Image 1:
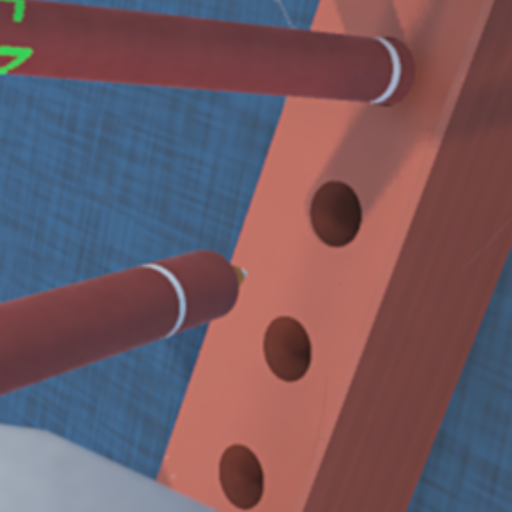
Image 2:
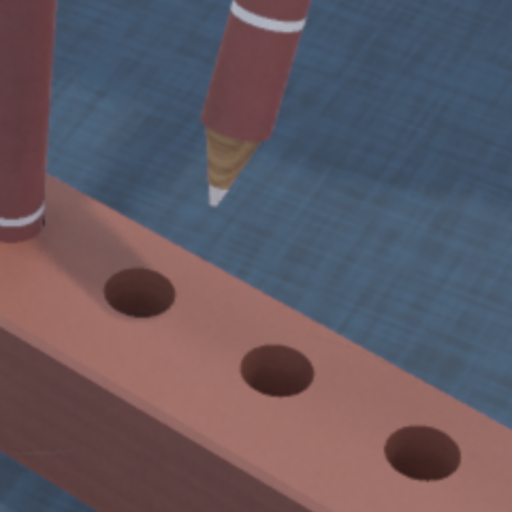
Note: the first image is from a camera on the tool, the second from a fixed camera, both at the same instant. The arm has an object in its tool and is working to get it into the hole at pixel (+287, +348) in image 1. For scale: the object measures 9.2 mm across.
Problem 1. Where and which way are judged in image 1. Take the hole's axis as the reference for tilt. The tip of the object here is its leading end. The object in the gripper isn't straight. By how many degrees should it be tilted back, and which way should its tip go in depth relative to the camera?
19°, tip toward the camera

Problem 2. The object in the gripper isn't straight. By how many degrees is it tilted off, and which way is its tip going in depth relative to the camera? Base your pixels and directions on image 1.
19°, tip away from the camera

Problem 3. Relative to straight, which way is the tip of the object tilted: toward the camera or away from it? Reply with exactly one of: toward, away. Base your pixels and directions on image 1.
away

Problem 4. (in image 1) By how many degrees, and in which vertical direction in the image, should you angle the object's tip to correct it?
8° down

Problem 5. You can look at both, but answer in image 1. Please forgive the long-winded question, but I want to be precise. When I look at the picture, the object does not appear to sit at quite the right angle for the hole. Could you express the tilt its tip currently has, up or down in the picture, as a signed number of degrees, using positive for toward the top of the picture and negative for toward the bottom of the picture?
+8°

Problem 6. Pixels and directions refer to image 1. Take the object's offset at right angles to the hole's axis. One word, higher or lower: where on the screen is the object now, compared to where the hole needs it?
higher

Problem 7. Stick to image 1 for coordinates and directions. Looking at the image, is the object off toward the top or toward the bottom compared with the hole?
It's off toward the top of the image.

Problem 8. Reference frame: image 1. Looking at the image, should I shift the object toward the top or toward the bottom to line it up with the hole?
Shift it toward the bottom of the image.

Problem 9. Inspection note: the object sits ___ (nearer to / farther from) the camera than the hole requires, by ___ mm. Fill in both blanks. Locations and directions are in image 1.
Nearer to, 10.6 mm

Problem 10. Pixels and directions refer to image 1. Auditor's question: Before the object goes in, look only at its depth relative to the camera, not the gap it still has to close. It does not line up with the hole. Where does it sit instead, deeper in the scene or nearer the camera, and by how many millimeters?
Nearer the camera, 10.6 mm

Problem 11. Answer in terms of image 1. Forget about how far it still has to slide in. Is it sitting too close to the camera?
Yes
